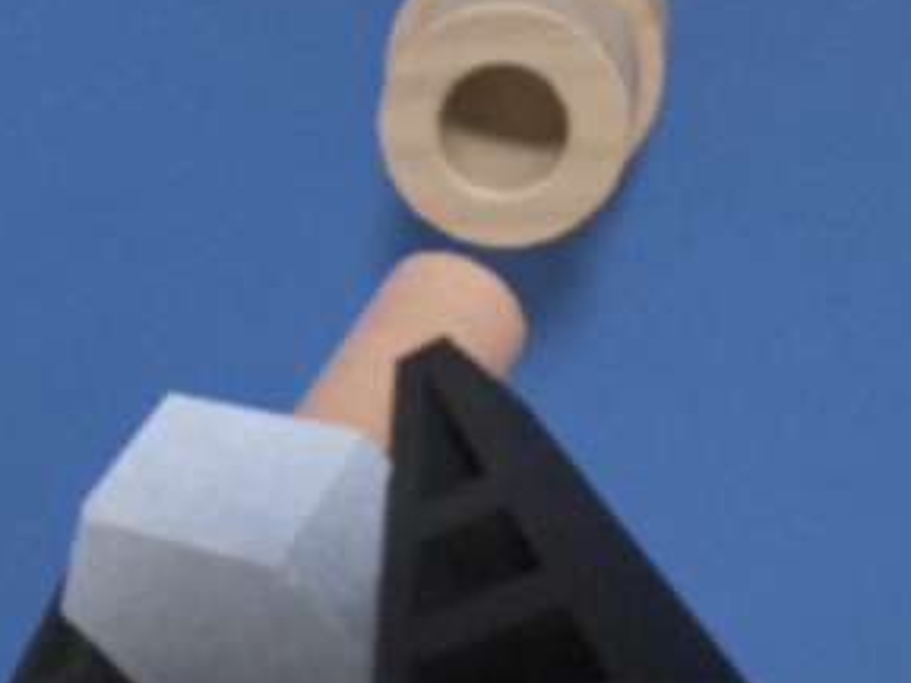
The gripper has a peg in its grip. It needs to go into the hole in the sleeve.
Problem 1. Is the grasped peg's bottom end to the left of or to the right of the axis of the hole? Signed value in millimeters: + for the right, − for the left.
1.3
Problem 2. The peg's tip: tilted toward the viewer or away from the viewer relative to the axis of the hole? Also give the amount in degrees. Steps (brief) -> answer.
Tip at [458, 308]
30 mm back along its center line: [265, 606]
If it were straight, that would be at [372, 566]
The difference has a component of 89.8 px away from the viewer
At about 12.0 px/mm, that's 89.8 / 12.0 = 7.5 mm
Its back end leans asin(7.5 / 30) = 14° that way, so its tip points toward the viewer
Answer: toward, 14 degrees
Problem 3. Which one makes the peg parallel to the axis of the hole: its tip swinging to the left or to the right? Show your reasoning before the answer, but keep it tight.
Tip at [458, 308]
30 mm back along its center line: [265, 606]
If it were straight, that would be at [372, 566]
The difference has a component of 90.7 px to the left
At about 16.53 px/mm, that's 90.7 / 16.53 = 5.5 mm
Its back end leans asin(5.5 / 30) = 11° that way, so its tip points to the right
Answer: left
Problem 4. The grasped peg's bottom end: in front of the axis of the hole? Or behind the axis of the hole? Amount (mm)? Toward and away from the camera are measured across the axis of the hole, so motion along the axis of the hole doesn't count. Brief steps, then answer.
Tip at [458, 308], hole at [500, 133]
Gap along the axis ≈ 33.0 mm
Pushed straight in, it lands at [518, 127]
Its miss has a component of 11.5 px toward the viewer
Scale that way ≈ 10.66 px/mm
Offset = 11.5 / 10.66 = 1.1 mm
Answer: in front, 1.1 mm
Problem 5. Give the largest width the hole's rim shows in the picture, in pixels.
131 px
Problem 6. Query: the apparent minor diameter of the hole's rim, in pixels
126 px
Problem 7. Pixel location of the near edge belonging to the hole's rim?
[521, 71]
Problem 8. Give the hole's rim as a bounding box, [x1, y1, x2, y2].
[436, 68, 566, 195]
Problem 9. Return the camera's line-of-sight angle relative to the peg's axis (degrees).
46 degrees
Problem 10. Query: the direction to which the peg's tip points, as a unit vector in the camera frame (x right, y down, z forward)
[0.46, -0.73, 0.50]
